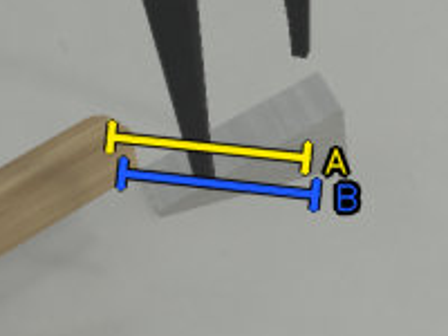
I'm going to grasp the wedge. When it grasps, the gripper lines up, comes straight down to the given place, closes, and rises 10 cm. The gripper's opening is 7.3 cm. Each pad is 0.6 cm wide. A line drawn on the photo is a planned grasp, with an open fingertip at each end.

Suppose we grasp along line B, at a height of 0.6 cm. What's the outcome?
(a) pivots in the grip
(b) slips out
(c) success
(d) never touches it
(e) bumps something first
b
